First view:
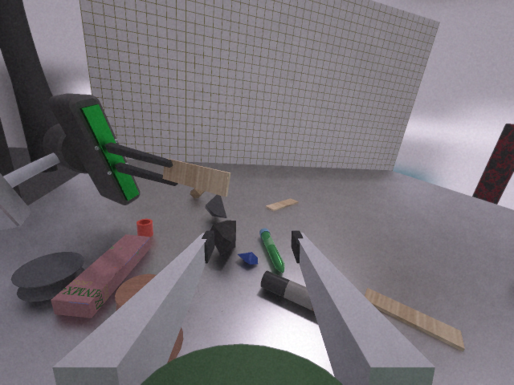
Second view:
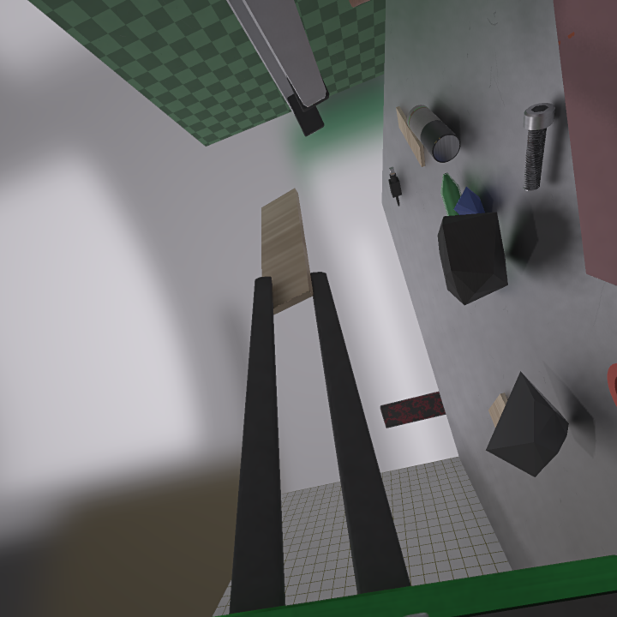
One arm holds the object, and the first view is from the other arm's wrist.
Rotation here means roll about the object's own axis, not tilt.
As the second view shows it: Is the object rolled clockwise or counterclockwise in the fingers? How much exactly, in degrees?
counterclockwise, 28 deg
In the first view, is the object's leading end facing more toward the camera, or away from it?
toward
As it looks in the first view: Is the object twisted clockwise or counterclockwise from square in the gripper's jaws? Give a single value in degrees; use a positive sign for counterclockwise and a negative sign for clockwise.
-28
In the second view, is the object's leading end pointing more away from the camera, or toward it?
away
